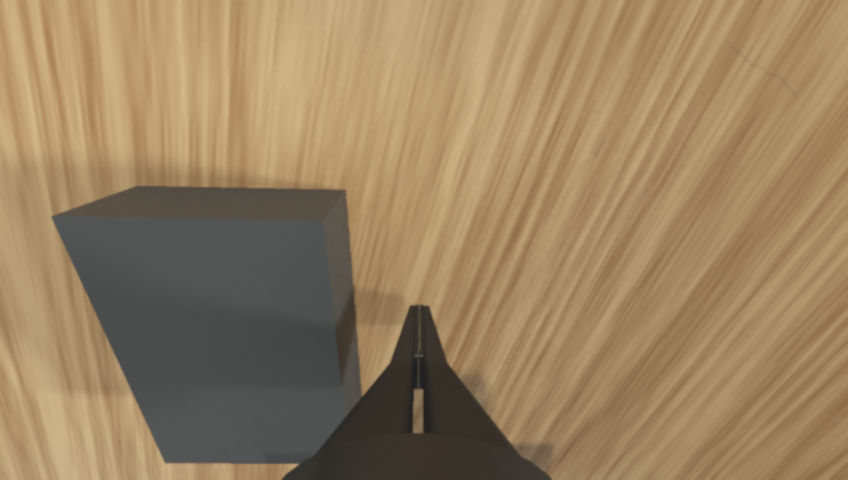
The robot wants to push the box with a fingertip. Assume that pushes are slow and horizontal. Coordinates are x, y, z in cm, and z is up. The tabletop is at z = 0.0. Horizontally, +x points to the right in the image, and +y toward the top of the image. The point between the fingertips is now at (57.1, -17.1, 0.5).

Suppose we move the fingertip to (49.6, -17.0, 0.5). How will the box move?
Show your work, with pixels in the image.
The push goes from (419, 319) to (238, 317).
In the image, it goes mostly left.
The center of mass is at (250, 334). Projected to the push's height, it's at (262, 316).
The push's line passes through the center of mass.
Pushing left, through the center of mass, slides it with almost no turn.
Answer: It slides along with almost no turn.
